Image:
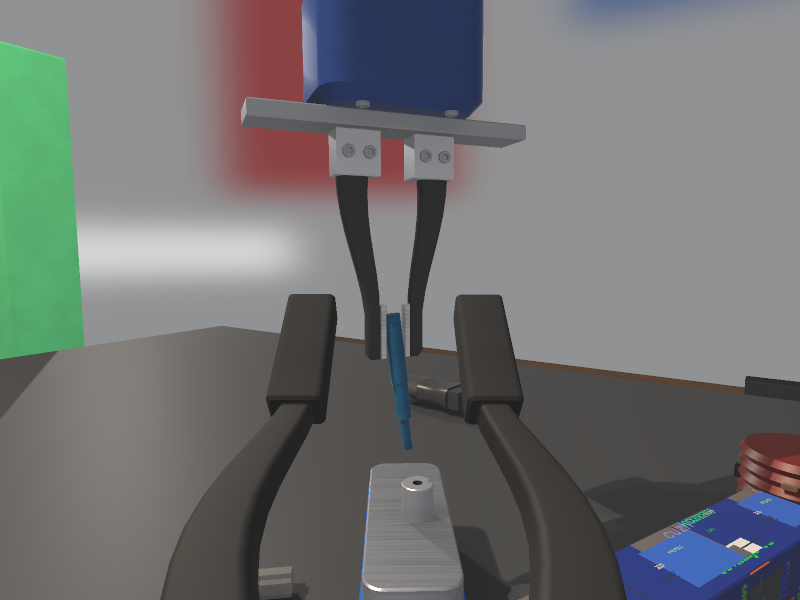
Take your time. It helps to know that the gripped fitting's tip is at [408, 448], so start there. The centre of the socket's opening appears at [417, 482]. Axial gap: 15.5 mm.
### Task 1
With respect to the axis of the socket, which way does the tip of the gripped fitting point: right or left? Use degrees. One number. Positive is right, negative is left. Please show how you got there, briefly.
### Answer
Tip at [408, 448]
50 mm back along its center line: [393, 327]
If it were straight, that would be at [408, 326]
The difference has a component of 14.9 px left
At about 2.52 px/mm, that's 14.9 / 2.52 = 5.9 mm
Its rear end leans asin(5.9 / 50) = 7° that way, so its tip points right
=> +7
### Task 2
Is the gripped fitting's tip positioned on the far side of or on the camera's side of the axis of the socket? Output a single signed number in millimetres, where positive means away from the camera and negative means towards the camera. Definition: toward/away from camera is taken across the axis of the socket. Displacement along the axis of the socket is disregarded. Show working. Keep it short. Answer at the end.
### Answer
Tip at [408, 448], socket at [417, 482]
Gap along the axis ≈ 15.5 mm
Pushed straight in, it lands at [408, 484]
Its miss has a component of 2.1 px towards the camera
Scale that way ≈ 1.11 px/mm
Offset = 2.1 / 1.11 = 1.9 mm
=> -1.9
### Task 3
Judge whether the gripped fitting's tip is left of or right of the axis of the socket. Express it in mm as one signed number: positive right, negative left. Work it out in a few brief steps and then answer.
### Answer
Tip at [408, 448], socket at [417, 482]
Gap along the axis ≈ 15.5 mm
Pushed straight in, it lands at [408, 484]
Its miss has a component of 9.3 px left
Scale that way ≈ 2.44 px/mm
Offset = 9.3 / 2.44 = 3.8 mm
=> -3.8
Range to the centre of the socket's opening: 22.6 cm
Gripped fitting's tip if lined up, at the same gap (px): [417, 446]
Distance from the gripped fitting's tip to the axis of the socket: 4.3 mm
